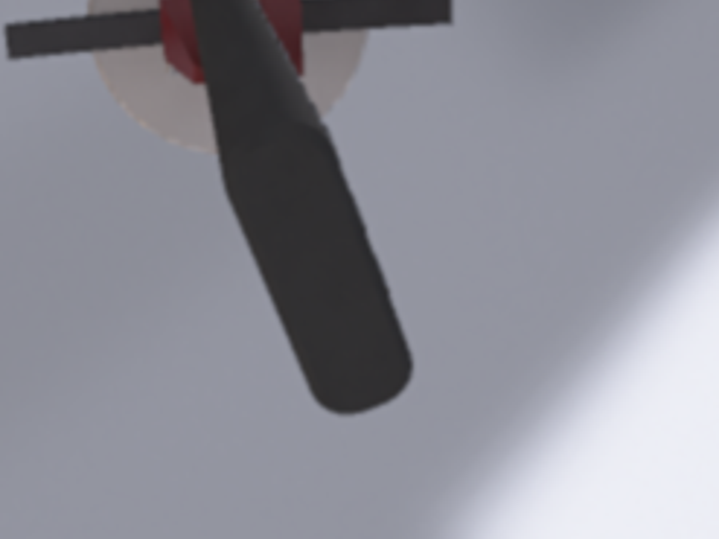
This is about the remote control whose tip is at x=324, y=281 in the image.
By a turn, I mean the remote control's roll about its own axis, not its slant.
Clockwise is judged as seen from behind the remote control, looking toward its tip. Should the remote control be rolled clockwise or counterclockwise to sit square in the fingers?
Counterclockwise
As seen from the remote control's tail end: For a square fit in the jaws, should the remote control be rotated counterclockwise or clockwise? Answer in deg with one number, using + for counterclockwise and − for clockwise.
+18
